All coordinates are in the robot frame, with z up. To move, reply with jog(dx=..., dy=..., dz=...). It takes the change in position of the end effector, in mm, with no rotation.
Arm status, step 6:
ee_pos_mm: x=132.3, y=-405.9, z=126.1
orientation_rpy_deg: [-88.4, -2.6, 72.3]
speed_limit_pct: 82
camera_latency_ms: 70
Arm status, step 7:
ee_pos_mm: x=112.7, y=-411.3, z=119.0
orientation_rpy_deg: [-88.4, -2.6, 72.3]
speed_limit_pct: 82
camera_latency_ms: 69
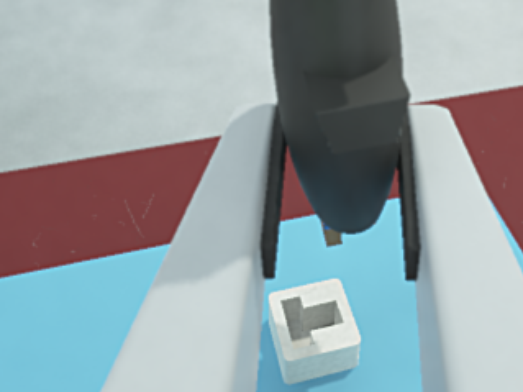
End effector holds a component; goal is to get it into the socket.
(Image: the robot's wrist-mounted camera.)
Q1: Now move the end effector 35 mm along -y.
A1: jog(dx=0.0, dy=-35.0, dz=0.0)
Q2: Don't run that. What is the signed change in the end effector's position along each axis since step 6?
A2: x=-19.6, y=-5.4, z=-7.1
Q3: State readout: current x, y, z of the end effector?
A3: x=112.7, y=-411.3, z=119.0
